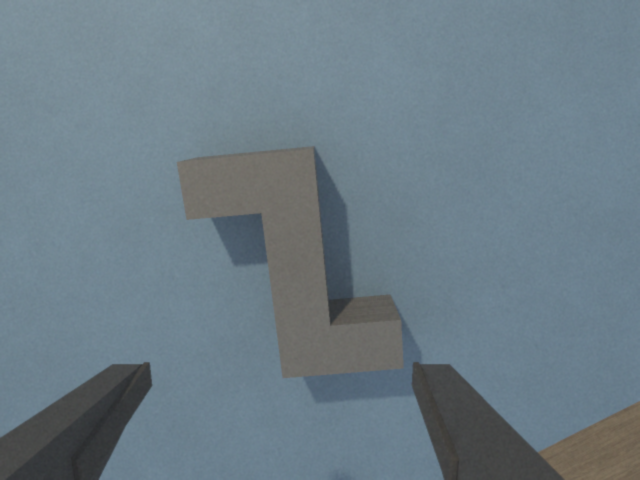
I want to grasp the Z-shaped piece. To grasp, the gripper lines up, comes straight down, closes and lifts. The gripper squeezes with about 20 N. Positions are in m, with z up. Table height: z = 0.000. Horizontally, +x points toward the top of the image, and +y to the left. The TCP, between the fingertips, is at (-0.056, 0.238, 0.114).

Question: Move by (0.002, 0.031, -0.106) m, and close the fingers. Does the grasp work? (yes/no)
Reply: no

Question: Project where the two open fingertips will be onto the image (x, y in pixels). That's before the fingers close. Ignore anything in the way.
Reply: (169, 251) and (304, 251)

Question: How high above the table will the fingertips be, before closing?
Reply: 0.008 m

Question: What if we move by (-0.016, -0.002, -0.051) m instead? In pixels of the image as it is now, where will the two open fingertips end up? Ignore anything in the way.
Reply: (213, 337) and (388, 337)

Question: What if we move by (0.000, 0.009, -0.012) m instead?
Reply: (137, 349) and (371, 349)

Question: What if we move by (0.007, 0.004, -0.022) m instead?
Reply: (163, 313) and (384, 312)

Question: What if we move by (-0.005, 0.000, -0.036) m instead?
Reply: (193, 329) and (389, 329)

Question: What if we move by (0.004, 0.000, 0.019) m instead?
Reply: (114, 406) and (431, 406)

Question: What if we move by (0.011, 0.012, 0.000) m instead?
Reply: (98, 333) and (365, 333)
